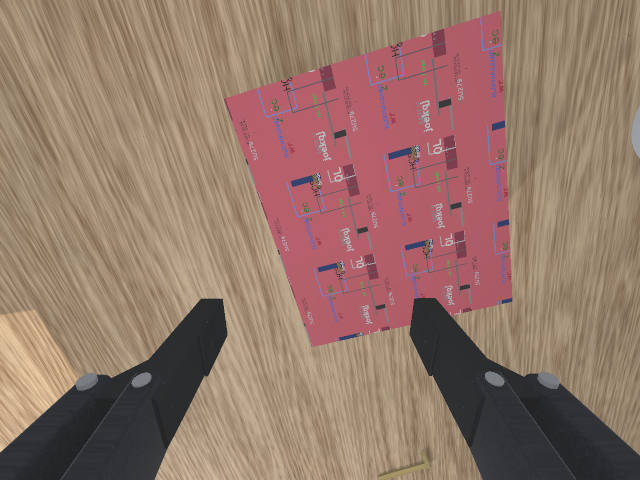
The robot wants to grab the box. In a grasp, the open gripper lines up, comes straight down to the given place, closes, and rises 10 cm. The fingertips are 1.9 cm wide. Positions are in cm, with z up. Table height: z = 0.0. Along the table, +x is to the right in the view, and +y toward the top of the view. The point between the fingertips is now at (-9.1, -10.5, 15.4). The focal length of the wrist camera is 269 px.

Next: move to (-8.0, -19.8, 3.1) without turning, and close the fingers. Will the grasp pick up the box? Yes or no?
No

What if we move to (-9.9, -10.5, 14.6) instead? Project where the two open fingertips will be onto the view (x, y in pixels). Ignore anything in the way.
(215, 307) and (390, 306)

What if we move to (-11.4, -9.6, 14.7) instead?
(177, 292) and (358, 291)

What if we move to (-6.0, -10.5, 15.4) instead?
(293, 316) and (479, 316)

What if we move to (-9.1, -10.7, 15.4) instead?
(225, 319) and (411, 318)

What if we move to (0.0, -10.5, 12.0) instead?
(404, 280) and (550, 280)

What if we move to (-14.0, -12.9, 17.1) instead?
(101, 387) and (301, 387)

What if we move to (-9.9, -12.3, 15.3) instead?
(214, 348) and (390, 347)

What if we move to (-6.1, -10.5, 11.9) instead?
(297, 279) and (442, 279)
